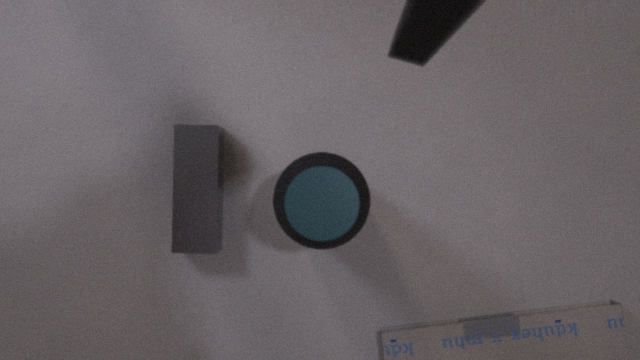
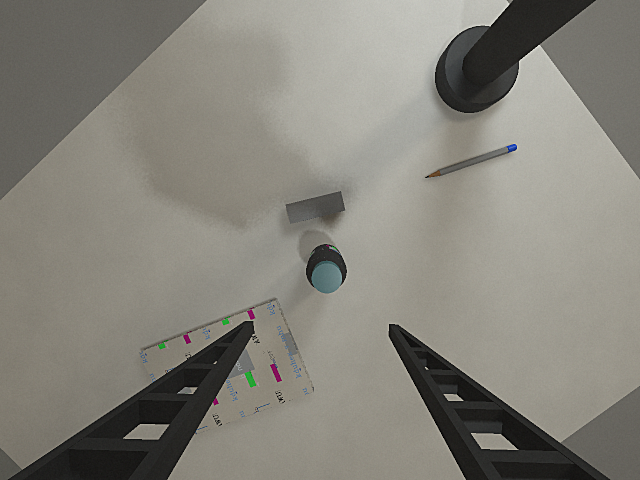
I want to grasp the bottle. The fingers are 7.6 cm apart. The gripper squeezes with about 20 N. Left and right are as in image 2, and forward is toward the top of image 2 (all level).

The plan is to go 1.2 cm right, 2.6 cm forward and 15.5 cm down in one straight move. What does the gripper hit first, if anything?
Nothing
